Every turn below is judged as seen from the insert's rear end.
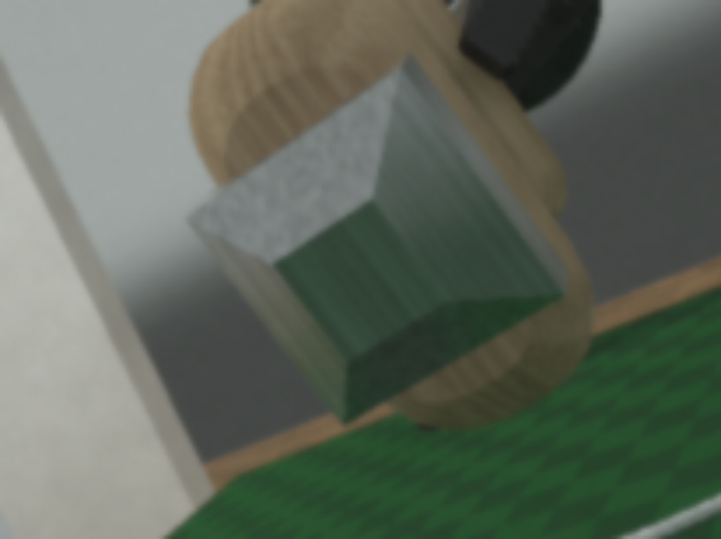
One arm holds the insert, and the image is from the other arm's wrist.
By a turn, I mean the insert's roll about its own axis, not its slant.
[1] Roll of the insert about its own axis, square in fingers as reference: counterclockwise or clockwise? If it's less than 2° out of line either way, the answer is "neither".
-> counterclockwise
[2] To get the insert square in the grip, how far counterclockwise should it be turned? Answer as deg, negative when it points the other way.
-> -18
